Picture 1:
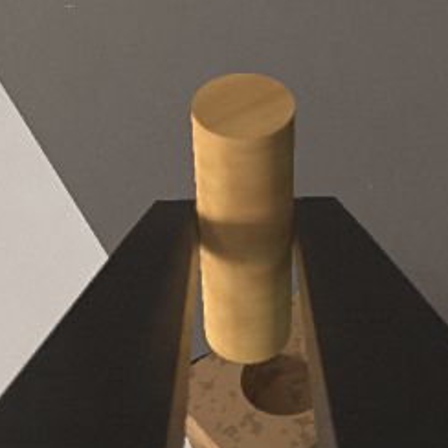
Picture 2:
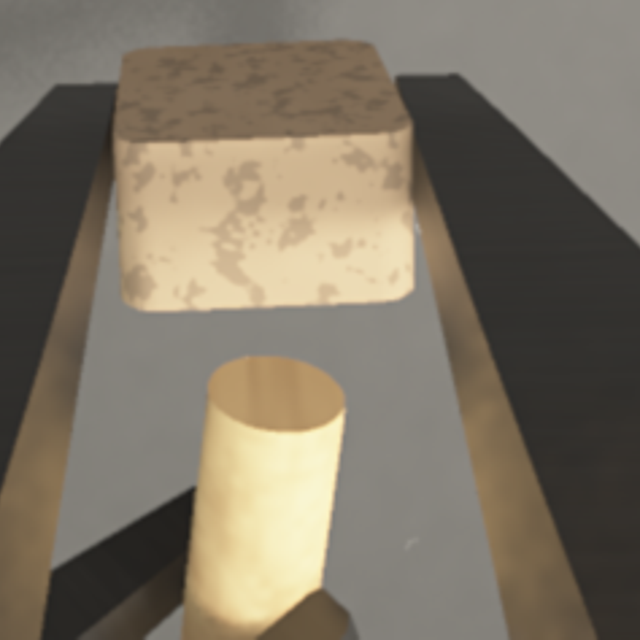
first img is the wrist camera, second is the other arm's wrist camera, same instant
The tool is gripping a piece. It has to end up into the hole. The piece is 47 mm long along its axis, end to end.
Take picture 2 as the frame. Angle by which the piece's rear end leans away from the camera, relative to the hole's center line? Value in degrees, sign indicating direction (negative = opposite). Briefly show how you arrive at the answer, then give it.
Tip at [276, 393]
20 mm back along its center line: [255, 558]
If it were straight, that would be at [281, 573]
The difference has a component of 12.7 px away from the camera
At about 5.25 px/mm, that's 12.7 / 5.25 = 2.4 mm
Its rear end leans asin(2.4 / 20) = 7° that way, so its tip points toward the camera
Final answer: 7
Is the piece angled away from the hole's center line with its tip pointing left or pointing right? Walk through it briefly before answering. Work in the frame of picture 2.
Tip at [276, 393]
20 mm back along its center line: [255, 558]
If it were straight, that would be at [281, 573]
The difference has a component of 25.6 px left
At about 9.6 px/mm, that's 25.6 / 9.6 = 2.7 mm
Its rear end leans asin(2.7 / 20) = 8° that way, so its tip points right
Final answer: right
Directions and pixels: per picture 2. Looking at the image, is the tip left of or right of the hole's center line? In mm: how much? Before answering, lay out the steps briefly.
Tip at [276, 393], hole at [259, 238]
Gap along the axis ≈ 14.9 mm
Pushed straight in, it lands at [272, 253]
Its miss has a component of 12.4 px right
Scale that way ≈ 9.93 px/mm
Offset = 12.4 / 9.93 = 1.2 mm
Final answer: right, 1.2 mm
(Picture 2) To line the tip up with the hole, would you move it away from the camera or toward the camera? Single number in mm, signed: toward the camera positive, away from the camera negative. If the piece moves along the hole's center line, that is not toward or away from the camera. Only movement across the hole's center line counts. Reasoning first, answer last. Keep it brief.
Picture 2: tip at [276, 393], hole at [259, 238]
Picture 1: tip at [248, 328], hole at [288, 374]
Let g be the gap along the axis, d the offset away from picture 2's camera, and s the offset to the right in picture 2
s ≈ 1.2 mm
In picture 2 it looks 15.5 mm out along the axis: 0.94 g - 0.35 d = 15.5
In picture 1 it looks -4.4 mm across the axis (right is positive): 0.88 d - 0.47 s = -4.4
Solving: g = 14.9 mm, d = -4.4 mm
Final answer: -4.4
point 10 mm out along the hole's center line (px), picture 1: [278, 336]
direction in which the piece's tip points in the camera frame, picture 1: [0.03, 0.75, 0.66]
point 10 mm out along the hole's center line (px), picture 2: [262, 330]
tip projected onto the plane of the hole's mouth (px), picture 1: [265, 385]
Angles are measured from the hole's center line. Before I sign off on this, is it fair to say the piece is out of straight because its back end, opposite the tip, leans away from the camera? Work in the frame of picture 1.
No
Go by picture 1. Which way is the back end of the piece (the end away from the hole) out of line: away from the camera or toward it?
Toward it
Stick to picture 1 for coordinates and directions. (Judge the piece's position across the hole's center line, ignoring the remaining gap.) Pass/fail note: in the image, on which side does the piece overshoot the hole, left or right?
Left
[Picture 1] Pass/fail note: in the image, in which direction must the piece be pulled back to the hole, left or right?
Right
